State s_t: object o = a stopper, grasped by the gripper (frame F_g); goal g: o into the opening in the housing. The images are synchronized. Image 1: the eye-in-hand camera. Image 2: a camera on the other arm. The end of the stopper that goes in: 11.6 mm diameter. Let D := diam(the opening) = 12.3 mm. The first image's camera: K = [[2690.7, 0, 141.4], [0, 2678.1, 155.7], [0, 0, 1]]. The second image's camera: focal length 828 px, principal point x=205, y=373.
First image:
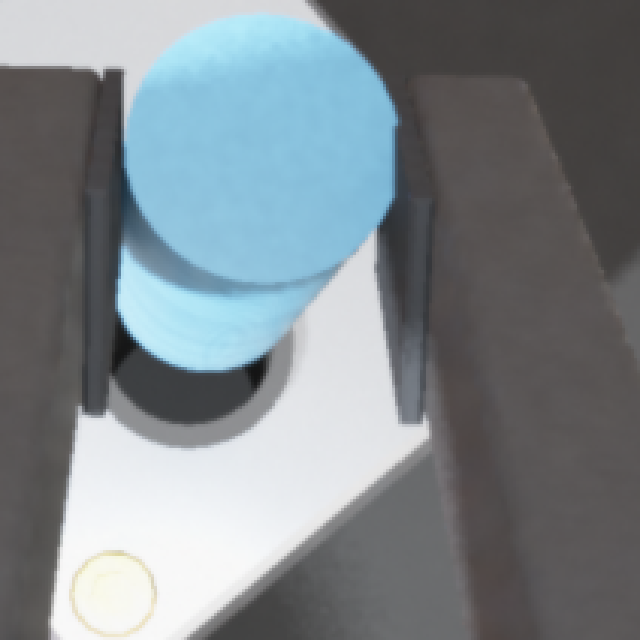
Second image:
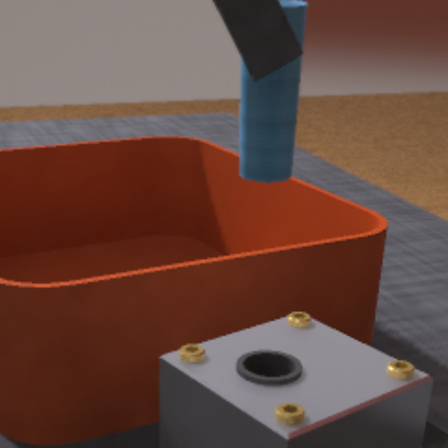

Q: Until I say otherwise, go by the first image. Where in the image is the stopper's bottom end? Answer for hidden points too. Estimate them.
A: x=207, y=274

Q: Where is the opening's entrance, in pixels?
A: x=188, y=340

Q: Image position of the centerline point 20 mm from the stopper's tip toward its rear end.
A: x=238, y=204

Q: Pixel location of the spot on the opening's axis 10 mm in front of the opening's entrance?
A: x=191, y=317

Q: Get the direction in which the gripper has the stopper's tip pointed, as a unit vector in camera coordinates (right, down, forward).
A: [-0.05, 0.22, 0.98]

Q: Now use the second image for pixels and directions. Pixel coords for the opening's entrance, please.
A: x=269, y=364

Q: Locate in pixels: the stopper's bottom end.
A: x=265, y=174

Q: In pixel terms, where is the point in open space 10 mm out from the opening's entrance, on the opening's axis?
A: x=272, y=325

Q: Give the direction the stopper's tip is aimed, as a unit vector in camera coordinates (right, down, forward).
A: [-0.01, 0.86, 0.51]

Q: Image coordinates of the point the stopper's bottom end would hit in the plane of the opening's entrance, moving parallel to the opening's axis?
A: x=253, y=364

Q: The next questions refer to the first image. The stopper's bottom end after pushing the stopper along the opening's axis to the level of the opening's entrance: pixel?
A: x=191, y=389

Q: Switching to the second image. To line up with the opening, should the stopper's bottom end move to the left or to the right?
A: Right

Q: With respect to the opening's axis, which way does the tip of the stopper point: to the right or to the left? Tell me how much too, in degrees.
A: 0.7 deg right

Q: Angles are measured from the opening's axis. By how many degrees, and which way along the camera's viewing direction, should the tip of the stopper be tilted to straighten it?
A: 2.8° toward the camera

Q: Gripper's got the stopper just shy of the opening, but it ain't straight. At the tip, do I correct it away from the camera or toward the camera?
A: Toward
